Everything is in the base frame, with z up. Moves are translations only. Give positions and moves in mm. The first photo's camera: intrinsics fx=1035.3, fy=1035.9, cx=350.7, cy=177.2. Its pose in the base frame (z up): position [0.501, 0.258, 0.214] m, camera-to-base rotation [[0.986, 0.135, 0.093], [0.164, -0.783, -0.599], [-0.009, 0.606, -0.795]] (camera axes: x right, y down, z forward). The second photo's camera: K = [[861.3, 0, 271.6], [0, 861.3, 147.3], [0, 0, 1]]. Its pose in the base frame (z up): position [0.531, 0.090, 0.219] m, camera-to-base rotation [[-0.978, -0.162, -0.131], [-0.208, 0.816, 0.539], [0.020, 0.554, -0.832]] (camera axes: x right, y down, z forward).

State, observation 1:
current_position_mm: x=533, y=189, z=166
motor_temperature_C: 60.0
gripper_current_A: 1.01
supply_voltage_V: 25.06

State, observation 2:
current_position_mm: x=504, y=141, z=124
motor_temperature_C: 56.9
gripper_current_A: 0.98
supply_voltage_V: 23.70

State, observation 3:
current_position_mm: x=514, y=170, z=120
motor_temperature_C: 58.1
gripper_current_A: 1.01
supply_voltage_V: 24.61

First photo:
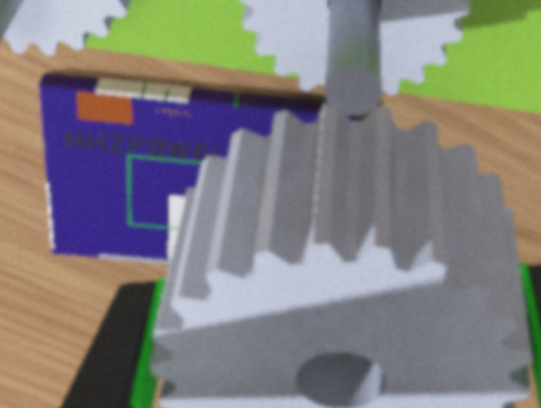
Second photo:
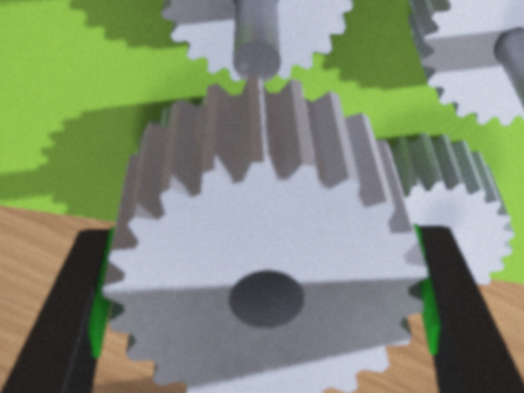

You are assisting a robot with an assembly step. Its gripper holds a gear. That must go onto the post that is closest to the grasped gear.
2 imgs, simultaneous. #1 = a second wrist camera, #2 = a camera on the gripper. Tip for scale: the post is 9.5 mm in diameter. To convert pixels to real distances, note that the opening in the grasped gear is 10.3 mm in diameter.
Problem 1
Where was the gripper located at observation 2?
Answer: x=504, y=141, z=124
